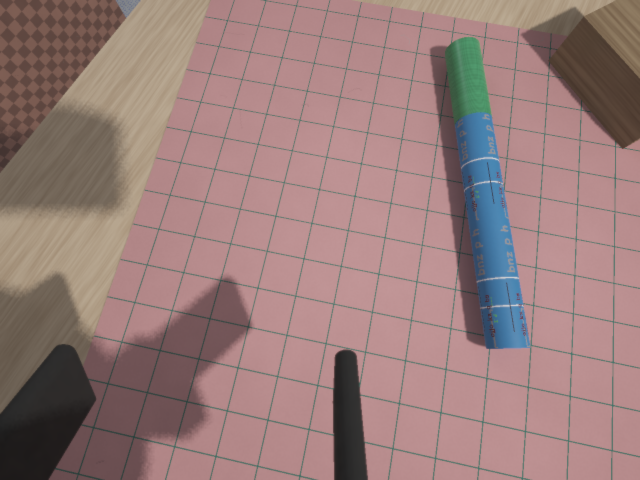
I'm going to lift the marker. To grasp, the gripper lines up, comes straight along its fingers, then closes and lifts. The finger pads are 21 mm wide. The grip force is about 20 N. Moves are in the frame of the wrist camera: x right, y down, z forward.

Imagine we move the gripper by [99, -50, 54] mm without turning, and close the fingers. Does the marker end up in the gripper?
No.

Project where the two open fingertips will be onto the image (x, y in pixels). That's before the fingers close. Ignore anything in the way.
[426, 196] and [584, 199]

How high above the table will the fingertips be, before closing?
25 mm
